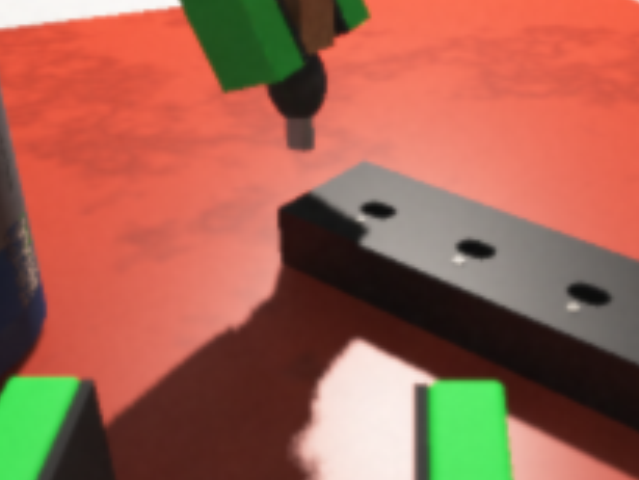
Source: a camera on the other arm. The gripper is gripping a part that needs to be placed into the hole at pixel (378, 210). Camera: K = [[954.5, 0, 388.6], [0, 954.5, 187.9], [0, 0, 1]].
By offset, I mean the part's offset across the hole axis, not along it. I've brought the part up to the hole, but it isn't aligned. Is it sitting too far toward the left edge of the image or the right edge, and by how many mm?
The left edge, 16.1 mm
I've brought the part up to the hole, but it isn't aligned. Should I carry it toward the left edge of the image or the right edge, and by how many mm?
The right edge, 16.1 mm
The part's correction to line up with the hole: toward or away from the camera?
Toward
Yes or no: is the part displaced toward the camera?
No
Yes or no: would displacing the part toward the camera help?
Yes
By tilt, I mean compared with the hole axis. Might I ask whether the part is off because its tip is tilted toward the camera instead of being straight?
Yes
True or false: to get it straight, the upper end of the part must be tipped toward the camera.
True
